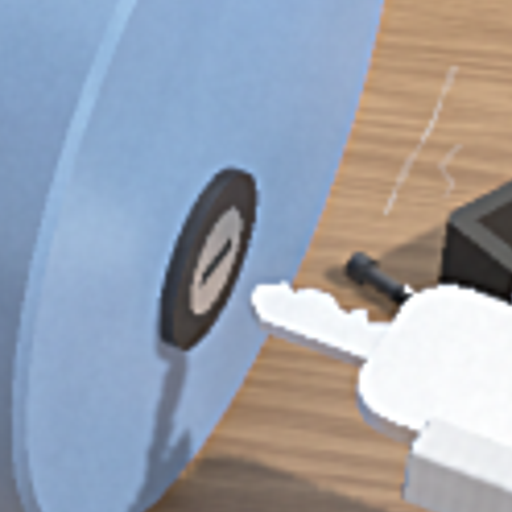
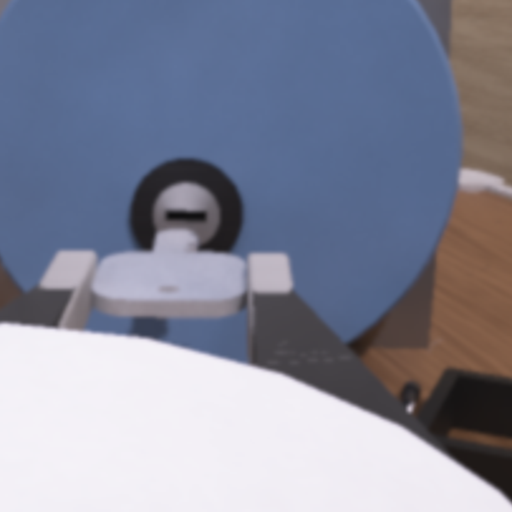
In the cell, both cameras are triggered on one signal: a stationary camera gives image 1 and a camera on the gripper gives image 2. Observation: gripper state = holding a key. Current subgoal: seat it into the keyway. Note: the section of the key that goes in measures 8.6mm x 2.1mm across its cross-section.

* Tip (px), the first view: (254, 297)
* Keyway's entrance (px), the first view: (216, 261)
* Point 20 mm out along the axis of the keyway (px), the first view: (354, 313)
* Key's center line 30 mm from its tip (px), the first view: (465, 375)
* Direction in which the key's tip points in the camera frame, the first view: [-0.90, -0.33, 0.29]
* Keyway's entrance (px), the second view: (186, 215)
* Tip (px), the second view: (178, 233)
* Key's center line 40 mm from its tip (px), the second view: (168, 296)
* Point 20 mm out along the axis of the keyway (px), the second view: (182, 241)
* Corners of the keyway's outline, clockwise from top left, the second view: (165, 209), (207, 210), (207, 221), (165, 221)
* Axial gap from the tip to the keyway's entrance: 6 mm
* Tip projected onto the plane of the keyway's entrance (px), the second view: (180, 225)
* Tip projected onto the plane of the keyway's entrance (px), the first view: (210, 280)
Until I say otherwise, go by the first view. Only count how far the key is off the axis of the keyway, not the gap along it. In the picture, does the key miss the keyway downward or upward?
It misses downward in the picture.
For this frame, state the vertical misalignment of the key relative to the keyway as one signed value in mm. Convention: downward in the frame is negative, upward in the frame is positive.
-3 mm
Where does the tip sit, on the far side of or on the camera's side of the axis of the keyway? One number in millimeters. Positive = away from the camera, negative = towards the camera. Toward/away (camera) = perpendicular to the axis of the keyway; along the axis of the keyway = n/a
1
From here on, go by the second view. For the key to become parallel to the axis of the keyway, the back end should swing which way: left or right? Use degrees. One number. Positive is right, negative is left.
-1
